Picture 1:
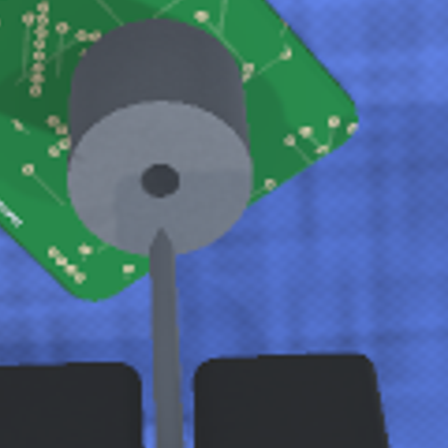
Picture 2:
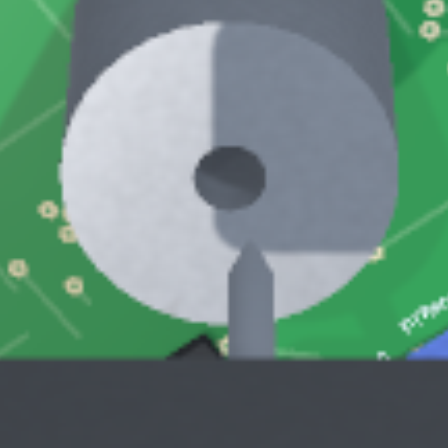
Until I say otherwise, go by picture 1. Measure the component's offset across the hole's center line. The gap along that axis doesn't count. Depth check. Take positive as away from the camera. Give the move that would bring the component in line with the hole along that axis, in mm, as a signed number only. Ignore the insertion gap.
-1.0
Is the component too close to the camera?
No.
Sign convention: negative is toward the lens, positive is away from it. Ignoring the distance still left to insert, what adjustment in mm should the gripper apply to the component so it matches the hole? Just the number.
-1.0
